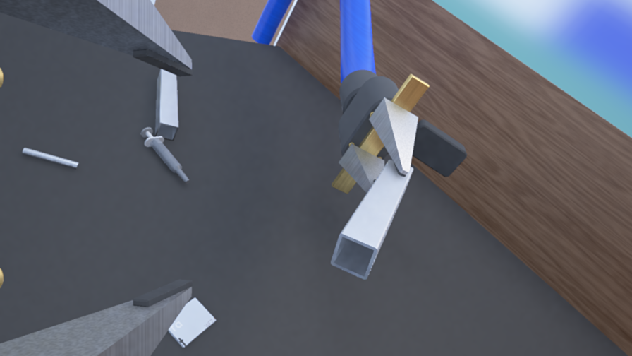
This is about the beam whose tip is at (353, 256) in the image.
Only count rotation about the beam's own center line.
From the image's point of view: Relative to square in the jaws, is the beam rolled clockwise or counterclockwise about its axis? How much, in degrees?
17.5 deg counterclockwise
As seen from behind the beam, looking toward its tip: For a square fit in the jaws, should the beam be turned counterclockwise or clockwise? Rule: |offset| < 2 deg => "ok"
Counterclockwise
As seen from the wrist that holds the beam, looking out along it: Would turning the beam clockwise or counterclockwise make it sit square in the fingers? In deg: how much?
17.5 deg counterclockwise
